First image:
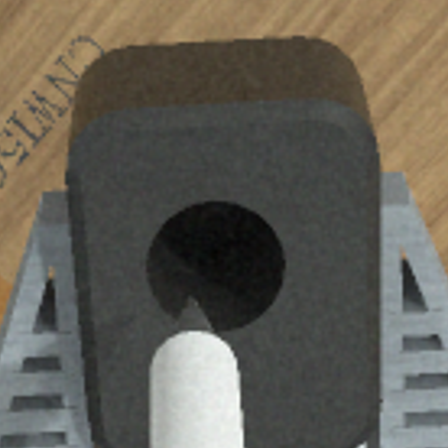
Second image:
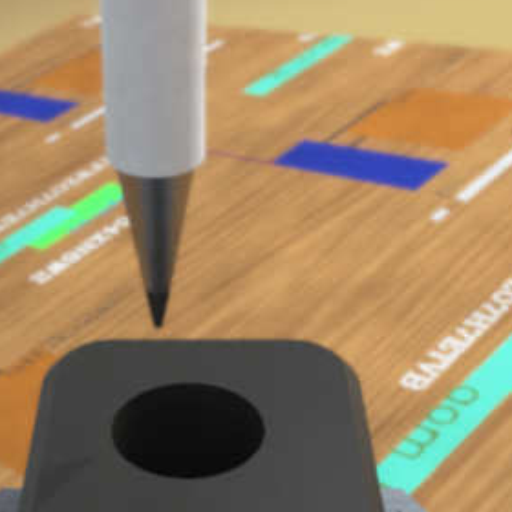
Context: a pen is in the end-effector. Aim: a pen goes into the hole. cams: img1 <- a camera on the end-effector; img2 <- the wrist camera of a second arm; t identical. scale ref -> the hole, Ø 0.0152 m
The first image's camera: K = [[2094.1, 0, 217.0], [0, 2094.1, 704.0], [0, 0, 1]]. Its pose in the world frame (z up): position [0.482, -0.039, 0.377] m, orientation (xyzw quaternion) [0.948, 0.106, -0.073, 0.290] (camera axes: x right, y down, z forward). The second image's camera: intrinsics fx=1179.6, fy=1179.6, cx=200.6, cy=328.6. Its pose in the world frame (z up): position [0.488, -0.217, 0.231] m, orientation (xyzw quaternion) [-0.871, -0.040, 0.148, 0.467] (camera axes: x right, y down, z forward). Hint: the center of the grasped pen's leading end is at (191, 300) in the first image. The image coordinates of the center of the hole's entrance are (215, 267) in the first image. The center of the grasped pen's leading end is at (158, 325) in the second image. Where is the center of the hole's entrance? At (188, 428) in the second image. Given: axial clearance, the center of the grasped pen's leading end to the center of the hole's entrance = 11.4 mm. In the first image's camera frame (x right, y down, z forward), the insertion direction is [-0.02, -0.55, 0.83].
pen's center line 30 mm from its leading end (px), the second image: (152, 12)
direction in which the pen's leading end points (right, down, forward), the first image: [-0.03, -0.55, 0.83]
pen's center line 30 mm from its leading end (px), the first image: (196, 428)
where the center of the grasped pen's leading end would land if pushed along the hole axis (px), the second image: (160, 421)
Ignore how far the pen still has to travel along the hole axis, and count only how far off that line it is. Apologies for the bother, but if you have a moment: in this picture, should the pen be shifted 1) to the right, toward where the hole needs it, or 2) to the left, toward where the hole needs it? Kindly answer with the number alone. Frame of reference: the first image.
1
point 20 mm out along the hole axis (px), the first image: (219, 343)
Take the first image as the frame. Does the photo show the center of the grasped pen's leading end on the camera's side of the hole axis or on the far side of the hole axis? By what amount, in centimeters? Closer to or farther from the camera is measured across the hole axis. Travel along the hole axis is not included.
camera's side, 0.11 cm
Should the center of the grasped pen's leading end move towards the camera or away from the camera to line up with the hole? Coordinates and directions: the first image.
away
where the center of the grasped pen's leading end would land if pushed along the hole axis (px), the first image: (190, 259)
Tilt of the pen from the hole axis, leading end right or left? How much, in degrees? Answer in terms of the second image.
0°
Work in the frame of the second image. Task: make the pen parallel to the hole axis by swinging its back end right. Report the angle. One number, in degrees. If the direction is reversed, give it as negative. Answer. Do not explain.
0
